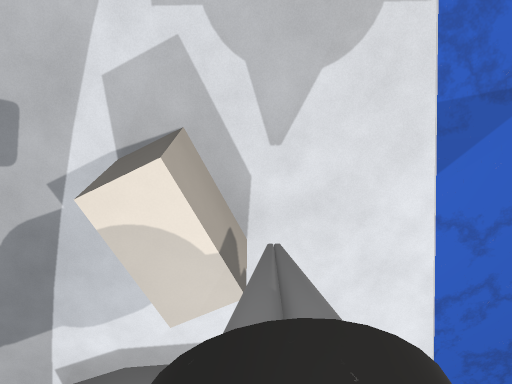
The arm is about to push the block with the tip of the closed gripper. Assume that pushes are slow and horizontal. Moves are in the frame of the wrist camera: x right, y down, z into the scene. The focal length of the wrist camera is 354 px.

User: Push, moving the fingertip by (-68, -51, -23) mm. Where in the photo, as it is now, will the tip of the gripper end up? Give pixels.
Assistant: (120, 142)

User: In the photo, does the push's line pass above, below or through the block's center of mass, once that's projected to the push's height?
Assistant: Above it

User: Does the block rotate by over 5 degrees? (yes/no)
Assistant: yes

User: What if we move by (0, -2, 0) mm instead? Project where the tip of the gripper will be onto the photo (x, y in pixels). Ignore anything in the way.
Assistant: (273, 246)

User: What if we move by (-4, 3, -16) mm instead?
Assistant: (267, 263)
